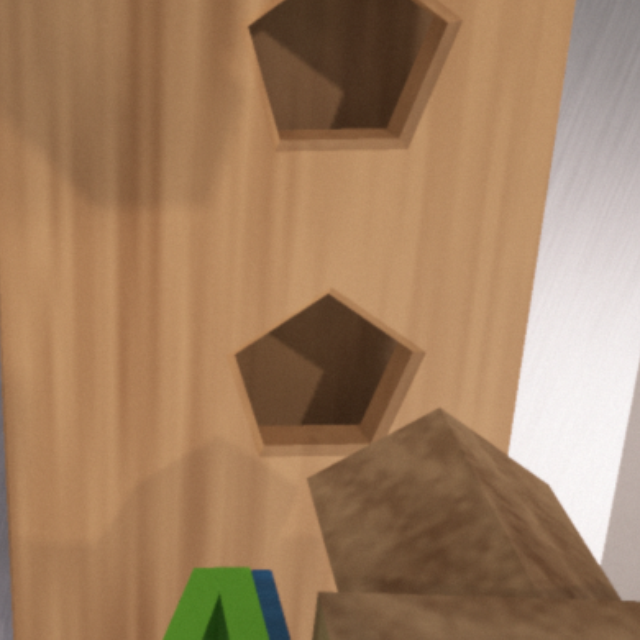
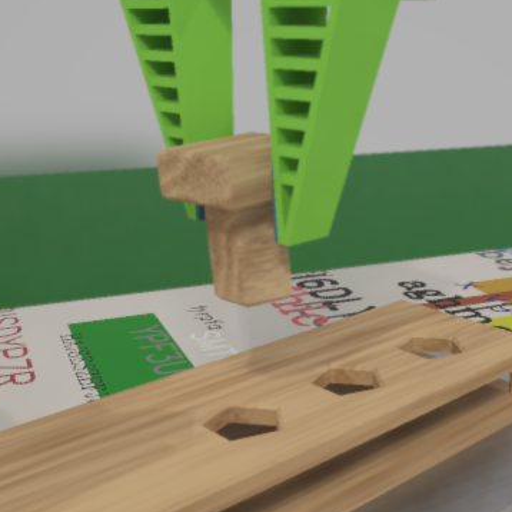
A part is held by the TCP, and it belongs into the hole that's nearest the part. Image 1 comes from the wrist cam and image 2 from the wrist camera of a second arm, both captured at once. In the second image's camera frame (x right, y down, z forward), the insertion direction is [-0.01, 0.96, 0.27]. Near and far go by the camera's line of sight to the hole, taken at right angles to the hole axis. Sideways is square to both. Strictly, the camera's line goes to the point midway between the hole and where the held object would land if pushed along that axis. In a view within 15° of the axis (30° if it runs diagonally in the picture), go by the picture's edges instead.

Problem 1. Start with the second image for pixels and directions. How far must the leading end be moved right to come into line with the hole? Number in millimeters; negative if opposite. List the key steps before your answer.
Leading end at (257, 295), hole at (243, 419)
Gap along the axis ≈ 32.9 mm
Pushed straight in, it lands at (260, 413)
Its miss has a component of 16.7 px right
Scale that way ≈ 3.82 px/mm
Offset = 16.7 / 3.82 = 4.4 mm
=> -4.4
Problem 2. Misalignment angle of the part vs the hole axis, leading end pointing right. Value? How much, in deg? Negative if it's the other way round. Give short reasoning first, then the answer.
Leading end at (257, 295)
30 mm back along its center line: (245, 179)
If it were straight, that would be at (254, 178)
The difference has a component of 9.7 px left
At about 4.1 px/mm, that's 9.7 / 4.1 = 2.4 mm
Its rear end leans asin(2.4 / 30) = 5° that way, so its leading end points right
=> +5
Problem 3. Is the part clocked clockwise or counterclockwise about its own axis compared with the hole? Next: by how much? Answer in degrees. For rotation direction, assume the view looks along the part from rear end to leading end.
1° clockwise
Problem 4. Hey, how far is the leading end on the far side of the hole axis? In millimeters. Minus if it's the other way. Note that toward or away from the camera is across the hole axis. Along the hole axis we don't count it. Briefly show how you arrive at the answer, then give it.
The second image: leading end at (257, 295), hole at (243, 419)
The first image: leading end at (418, 504), hole at (323, 382)
Let g be the gap along the axis, d the offset away from the second image's camera, and s the offset to the right in the second image
s ≈ 4.4 mm
In the second image it looks 31.0 mm out along the axis: 0.9 g + 0.43 d = 31.0
In the first image it looks 12.6 mm out along the axis: 0.51 g - 0.78 d - 0.36 s = 12.6
Solving: g = 32.9 mm, d = 3.3 mm
=> +3.3
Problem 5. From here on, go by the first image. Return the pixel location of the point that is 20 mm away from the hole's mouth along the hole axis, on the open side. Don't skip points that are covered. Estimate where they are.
(370, 476)
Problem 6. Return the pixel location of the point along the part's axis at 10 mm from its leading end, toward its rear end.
(452, 585)
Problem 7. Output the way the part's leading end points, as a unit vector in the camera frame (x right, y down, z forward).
[0.04, -0.40, 0.91]
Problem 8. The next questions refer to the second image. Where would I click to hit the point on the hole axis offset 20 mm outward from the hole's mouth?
(241, 347)
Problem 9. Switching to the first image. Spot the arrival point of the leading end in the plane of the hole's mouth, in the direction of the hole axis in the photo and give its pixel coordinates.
(328, 341)
